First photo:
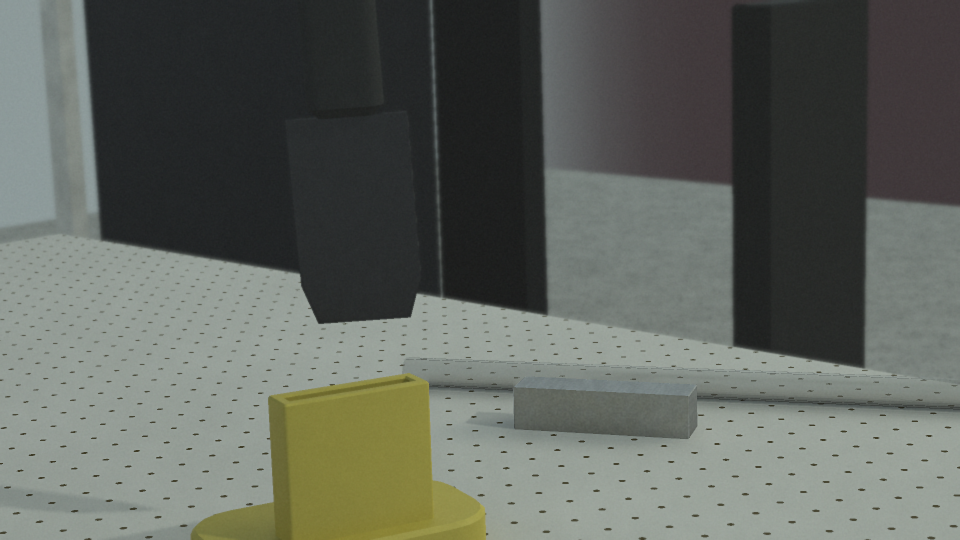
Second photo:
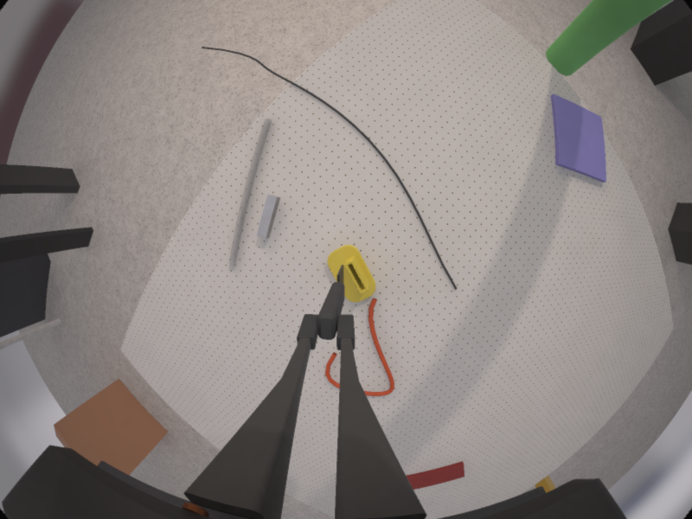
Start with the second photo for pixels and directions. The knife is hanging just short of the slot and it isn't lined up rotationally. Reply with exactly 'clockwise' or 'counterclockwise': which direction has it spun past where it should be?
clockwise
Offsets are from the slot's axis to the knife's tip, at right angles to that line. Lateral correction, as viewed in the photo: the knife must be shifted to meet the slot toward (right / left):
Right
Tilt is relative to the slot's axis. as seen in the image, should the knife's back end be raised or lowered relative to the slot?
it should be raised.
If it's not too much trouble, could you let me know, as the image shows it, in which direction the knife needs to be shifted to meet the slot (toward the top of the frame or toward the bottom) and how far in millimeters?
Toward the bottom of the frame, 2.8 mm
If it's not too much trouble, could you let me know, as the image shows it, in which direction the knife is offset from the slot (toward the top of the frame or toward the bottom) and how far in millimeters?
Toward the top of the frame, 2.8 mm
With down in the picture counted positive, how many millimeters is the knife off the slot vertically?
-2.8 mm
